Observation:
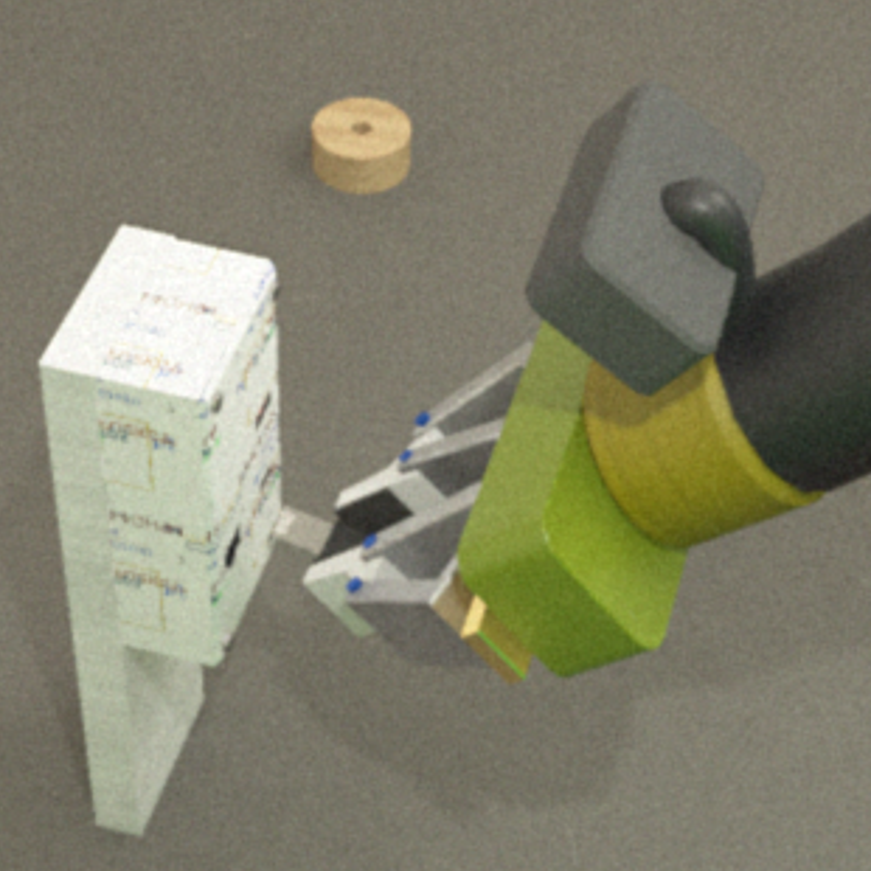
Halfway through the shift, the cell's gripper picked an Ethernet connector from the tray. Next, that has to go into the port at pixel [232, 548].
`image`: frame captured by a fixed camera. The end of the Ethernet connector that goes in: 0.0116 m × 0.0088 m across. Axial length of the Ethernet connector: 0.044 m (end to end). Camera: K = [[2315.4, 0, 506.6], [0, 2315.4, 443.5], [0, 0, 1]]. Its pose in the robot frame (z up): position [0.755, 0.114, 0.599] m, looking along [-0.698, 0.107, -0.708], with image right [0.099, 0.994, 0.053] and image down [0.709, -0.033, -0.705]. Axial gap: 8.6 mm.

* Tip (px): [274, 527]
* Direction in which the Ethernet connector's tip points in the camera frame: [-0.93, -0.36, 0.02]
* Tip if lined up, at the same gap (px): [261, 555]
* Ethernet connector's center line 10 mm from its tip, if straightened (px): [309, 535]
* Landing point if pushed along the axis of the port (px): [245, 520]
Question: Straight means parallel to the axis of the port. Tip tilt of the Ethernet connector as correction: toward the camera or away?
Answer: As correction, the tip should be tilted 7° away from the camera.
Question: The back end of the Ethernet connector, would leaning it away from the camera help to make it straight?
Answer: No
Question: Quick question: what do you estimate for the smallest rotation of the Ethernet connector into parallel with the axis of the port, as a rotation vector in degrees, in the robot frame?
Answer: [10, -4, 1]
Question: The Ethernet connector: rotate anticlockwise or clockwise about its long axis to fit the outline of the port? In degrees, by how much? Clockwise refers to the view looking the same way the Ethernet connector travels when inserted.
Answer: Hard to tell from this view: somewhere between 27° clockwise and 4° anticlockwise. A closer look or another angle would help.
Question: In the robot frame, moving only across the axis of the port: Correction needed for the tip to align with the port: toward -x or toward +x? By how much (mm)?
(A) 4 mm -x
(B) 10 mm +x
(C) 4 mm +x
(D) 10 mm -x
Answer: B
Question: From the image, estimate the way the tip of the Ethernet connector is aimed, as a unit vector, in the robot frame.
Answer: [-0.37, -0.91, 0.19]
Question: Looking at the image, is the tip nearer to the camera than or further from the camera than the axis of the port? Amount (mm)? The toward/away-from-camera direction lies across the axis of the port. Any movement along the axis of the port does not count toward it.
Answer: Can't tell exactly from this view: somewhere between 4 mm nearer and 9 mm further. A closer look or another angle would help.
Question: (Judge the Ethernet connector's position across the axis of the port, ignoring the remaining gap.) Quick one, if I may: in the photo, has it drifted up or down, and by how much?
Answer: Up, 8 mm
